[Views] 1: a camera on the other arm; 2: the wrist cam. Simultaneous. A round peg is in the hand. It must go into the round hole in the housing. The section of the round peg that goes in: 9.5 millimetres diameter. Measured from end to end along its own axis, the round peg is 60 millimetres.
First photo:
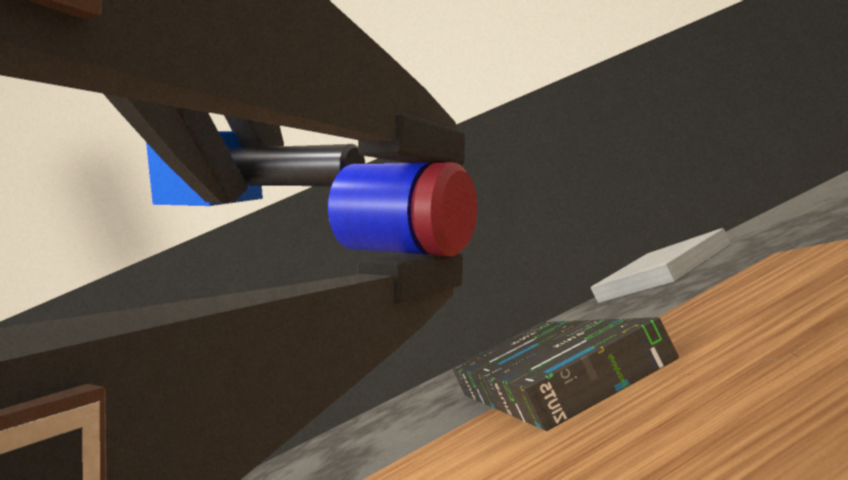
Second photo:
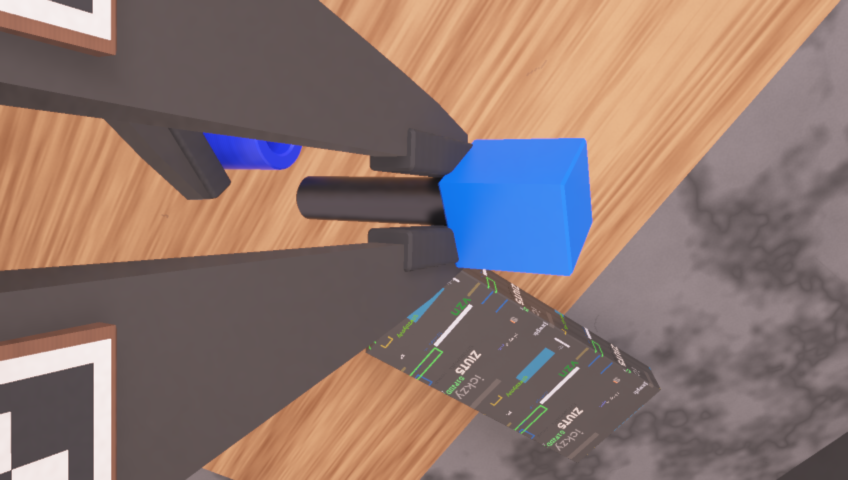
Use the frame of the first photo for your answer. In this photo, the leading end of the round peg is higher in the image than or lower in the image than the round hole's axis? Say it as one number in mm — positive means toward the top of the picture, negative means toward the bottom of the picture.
9

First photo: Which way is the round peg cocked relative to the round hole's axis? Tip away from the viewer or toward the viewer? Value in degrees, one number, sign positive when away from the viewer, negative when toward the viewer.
0

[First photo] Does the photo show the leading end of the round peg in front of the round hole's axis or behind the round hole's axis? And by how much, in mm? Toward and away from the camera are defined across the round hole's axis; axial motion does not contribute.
Behind, 12 mm

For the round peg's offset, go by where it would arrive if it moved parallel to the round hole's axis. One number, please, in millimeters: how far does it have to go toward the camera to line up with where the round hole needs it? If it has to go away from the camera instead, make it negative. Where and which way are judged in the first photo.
+12 mm
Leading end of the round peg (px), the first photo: (355, 165)
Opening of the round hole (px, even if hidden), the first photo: (353, 207)
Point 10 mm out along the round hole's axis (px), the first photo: (315, 206)
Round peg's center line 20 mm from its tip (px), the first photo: (287, 166)
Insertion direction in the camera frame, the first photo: [0.86, 0.05, -0.50]
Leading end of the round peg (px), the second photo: (307, 197)
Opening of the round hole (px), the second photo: (280, 131)
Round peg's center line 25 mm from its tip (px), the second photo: (407, 200)
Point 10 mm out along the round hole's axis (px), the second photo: (317, 130)
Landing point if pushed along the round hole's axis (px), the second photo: (278, 196)
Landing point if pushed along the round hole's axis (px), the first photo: (385, 164)

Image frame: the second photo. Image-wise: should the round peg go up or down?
Up

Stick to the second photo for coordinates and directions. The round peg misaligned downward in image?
Yes

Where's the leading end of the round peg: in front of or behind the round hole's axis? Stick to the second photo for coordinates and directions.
In front

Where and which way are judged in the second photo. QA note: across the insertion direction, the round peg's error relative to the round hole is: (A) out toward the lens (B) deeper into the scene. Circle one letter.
A
